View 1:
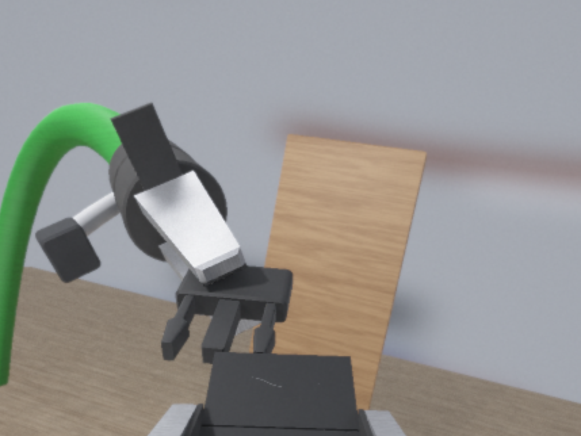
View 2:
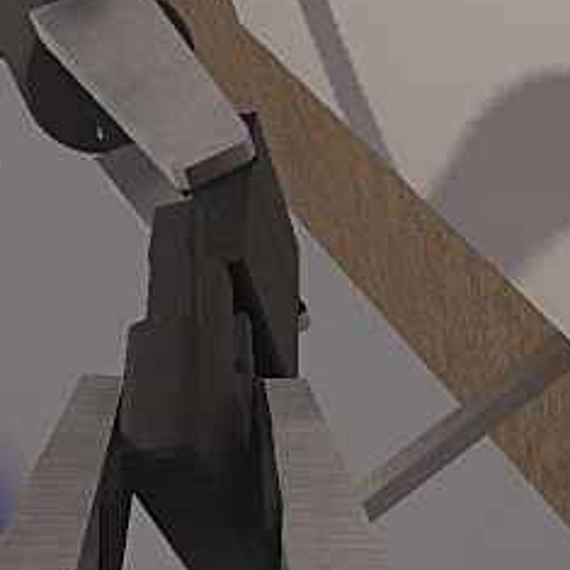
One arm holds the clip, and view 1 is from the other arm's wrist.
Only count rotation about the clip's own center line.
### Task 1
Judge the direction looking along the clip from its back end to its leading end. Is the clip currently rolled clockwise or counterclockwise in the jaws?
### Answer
counterclockwise

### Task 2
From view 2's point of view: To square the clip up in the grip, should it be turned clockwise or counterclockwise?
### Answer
clockwise

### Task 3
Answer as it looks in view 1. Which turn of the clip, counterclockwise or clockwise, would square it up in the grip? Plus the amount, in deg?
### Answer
counterclockwise, 19°

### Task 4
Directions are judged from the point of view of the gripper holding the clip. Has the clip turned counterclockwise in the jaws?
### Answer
yes
